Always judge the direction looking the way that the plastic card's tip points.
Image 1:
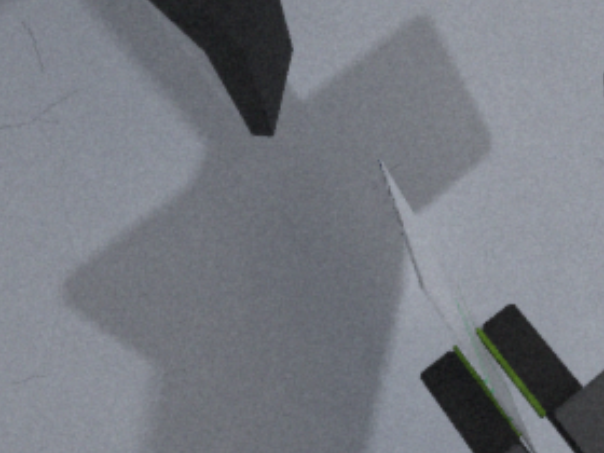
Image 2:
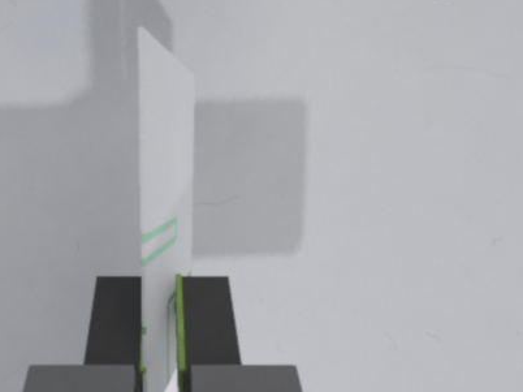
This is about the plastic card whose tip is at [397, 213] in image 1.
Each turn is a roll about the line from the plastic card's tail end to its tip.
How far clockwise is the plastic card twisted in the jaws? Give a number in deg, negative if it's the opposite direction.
-14.3
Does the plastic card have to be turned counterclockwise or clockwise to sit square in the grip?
Clockwise
